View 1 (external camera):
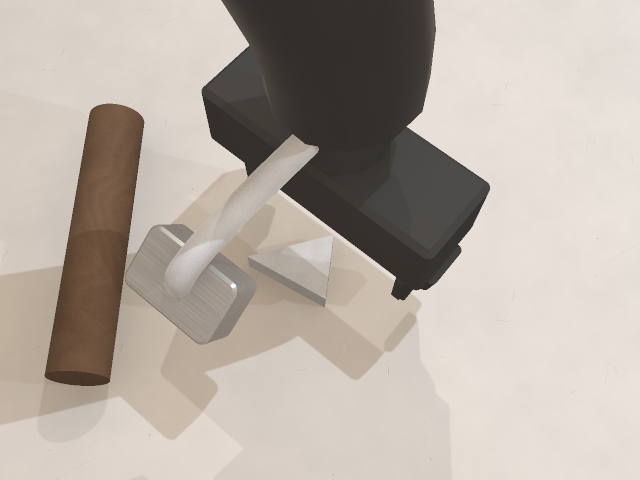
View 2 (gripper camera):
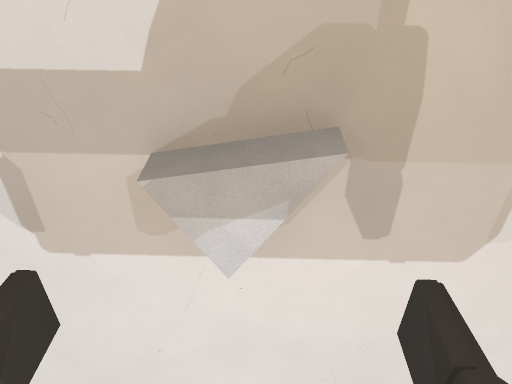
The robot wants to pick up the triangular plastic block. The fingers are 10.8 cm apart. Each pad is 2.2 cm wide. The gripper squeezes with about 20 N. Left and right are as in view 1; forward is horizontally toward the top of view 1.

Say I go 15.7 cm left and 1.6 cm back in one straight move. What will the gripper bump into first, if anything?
The wooden rod
